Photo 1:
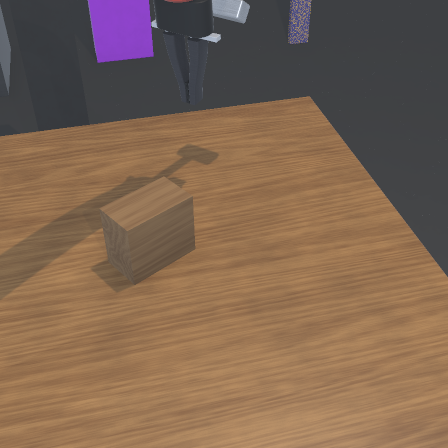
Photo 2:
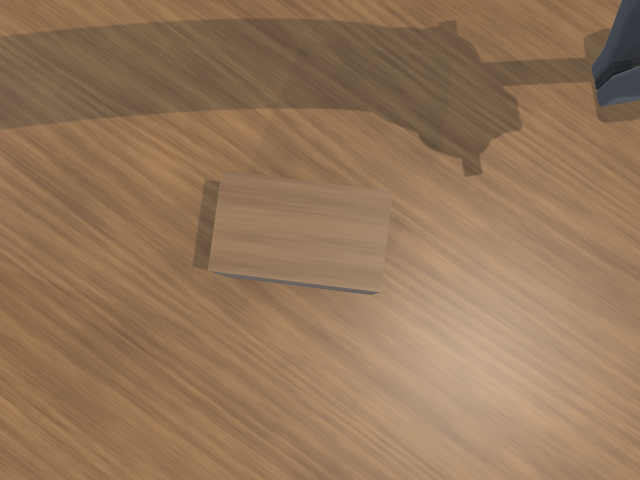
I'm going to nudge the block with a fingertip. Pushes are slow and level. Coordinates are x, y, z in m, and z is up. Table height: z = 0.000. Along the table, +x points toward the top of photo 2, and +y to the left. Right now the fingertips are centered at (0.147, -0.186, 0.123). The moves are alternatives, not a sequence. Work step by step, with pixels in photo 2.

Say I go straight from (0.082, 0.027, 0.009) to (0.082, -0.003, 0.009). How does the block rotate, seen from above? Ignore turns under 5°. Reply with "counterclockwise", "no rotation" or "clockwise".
Center of mass: (302, 238)
Path: (196, 241) to (245, 241)
The line of the push goes through the center of mass.
That leaves almost no lever to turn it.
Answer: no rotation

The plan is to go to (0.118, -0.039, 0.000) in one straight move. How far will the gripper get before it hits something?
Path of the gripper's tip: (615, 82) to (305, 184)
Height above the table: 0.123 m to 0.000 m
After 0.146 m, a finger hits the block at (353, 186).
Answer: About 0.146 m
